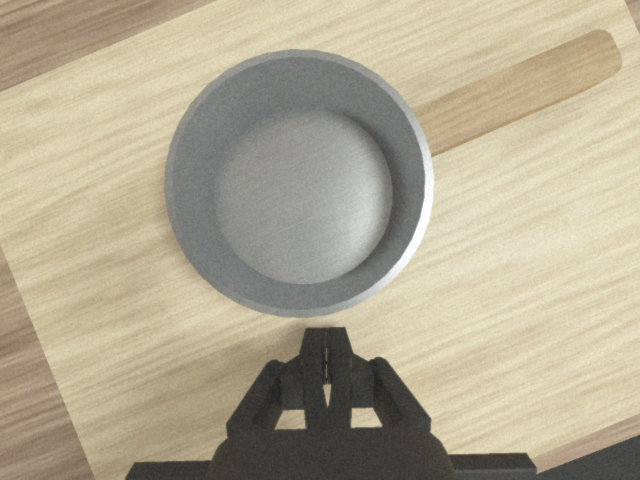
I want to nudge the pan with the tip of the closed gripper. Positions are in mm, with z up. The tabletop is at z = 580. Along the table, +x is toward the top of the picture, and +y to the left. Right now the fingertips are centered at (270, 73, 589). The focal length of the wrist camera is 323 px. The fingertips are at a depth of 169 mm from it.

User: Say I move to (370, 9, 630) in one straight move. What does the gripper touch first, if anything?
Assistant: The pan
